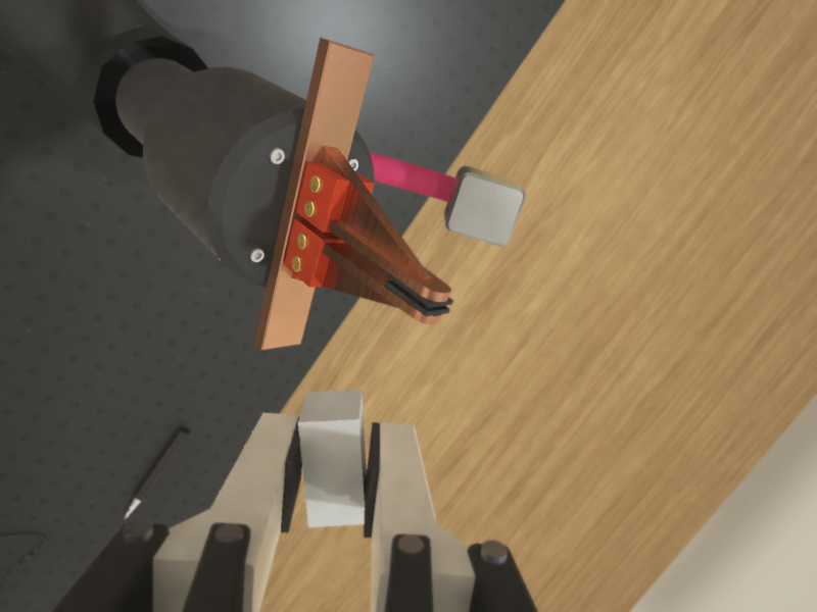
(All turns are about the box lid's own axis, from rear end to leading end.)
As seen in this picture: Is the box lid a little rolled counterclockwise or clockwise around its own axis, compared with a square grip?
Counterclockwise
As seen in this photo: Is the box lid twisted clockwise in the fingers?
No
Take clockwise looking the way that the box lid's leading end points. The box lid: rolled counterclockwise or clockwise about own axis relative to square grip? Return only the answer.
Counterclockwise
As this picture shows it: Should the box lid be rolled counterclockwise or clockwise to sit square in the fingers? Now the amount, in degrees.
9° clockwise
